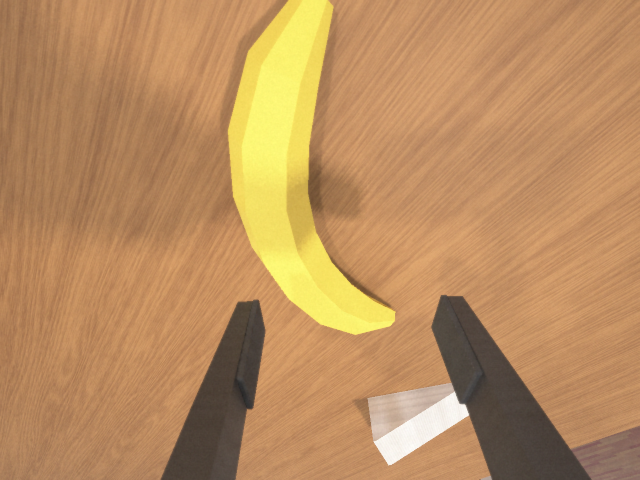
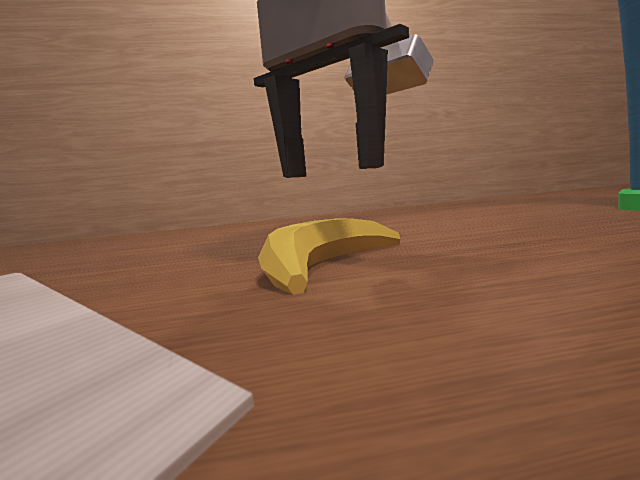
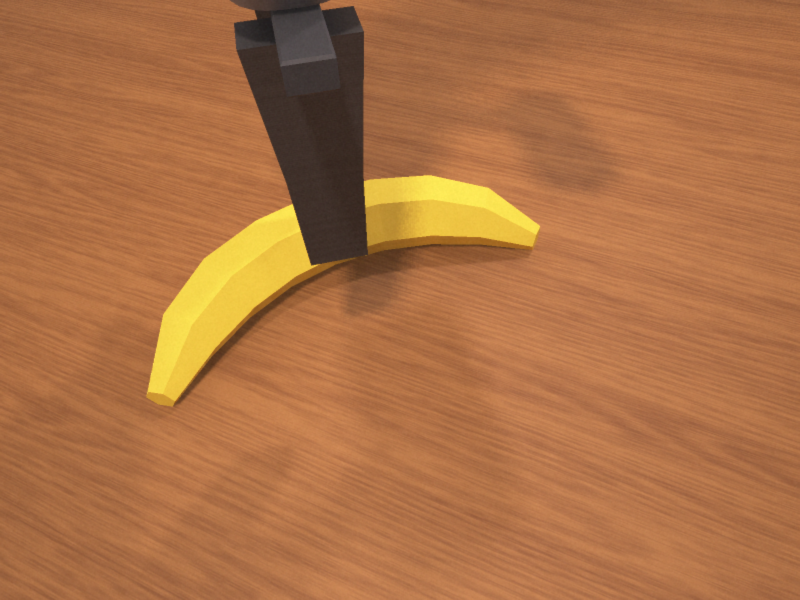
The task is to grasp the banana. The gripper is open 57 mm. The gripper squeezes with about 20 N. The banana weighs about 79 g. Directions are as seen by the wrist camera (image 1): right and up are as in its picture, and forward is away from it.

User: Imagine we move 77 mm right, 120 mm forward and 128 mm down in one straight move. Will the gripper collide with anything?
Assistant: No.

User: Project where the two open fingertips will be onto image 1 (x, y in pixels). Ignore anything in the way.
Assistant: [399, 450] and [478, 449]

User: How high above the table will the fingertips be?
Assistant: 40 mm

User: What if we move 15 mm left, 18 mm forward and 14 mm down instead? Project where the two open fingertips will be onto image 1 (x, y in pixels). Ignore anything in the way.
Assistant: [233, 339] and [379, 335]

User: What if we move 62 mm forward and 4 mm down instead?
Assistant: [284, 294] and [391, 292]
